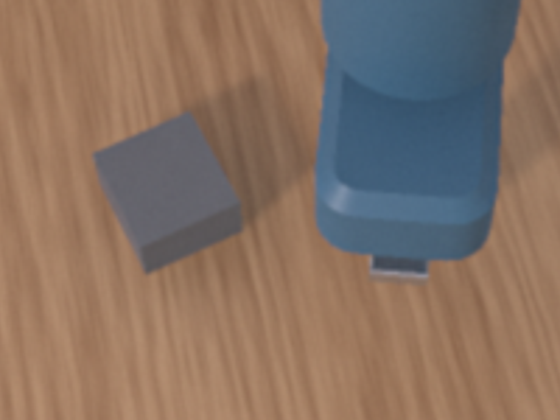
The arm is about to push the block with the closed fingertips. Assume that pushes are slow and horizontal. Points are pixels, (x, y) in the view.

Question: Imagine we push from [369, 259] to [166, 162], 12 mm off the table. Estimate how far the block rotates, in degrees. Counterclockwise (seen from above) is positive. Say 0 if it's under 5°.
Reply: 16
